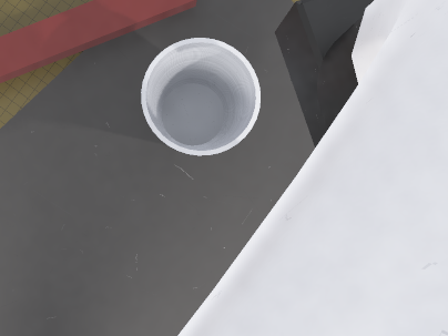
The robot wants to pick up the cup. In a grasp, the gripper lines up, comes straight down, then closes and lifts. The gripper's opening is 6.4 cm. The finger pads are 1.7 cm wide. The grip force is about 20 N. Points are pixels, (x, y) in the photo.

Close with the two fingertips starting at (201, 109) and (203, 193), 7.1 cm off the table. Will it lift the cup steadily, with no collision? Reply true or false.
true
